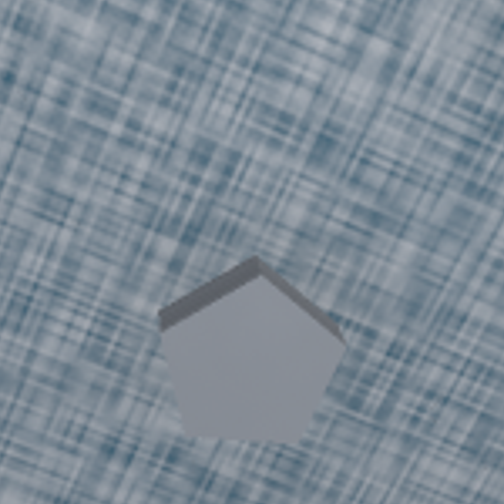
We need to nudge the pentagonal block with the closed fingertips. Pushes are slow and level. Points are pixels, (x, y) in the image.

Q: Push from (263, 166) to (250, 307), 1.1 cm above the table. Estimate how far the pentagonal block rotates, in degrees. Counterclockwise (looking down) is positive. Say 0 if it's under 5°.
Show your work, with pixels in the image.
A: In the image, it goes mostly down.
The center of mass is at (247, 356).
The push's line passes through the center of mass.
Pushing down, through the center of mass, slides it with almost no turn.
Answer: 0
